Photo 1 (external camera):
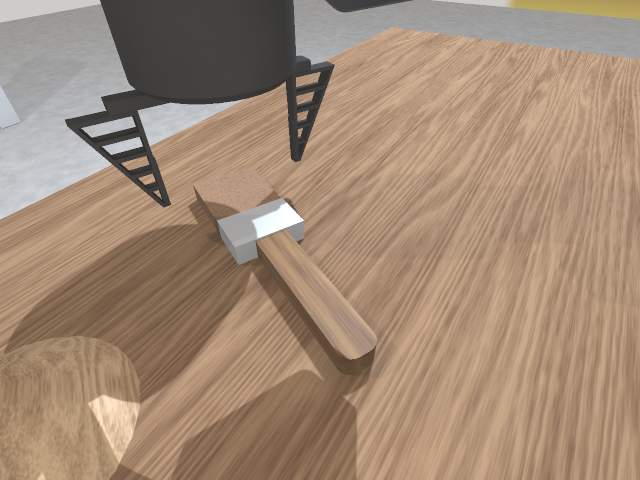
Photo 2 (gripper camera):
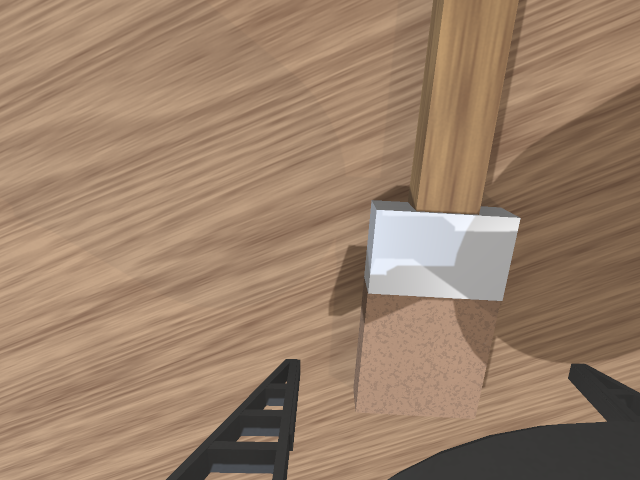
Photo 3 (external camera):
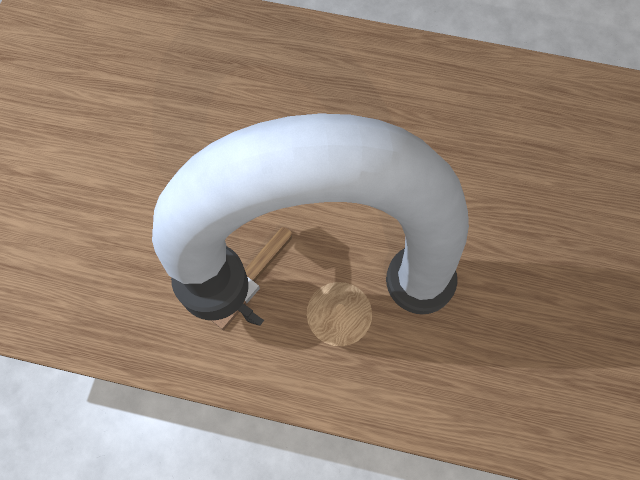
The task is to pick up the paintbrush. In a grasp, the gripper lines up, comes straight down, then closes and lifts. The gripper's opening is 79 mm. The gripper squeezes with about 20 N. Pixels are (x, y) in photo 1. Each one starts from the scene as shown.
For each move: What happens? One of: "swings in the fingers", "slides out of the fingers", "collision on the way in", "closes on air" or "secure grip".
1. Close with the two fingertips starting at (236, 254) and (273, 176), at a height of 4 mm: collision on the way in
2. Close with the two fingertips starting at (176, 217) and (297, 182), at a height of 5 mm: secure grip
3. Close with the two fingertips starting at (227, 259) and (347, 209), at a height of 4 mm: secure grip
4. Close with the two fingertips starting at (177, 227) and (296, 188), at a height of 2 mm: secure grip
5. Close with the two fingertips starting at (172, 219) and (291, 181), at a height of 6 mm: secure grip
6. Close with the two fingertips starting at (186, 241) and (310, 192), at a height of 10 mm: secure grip
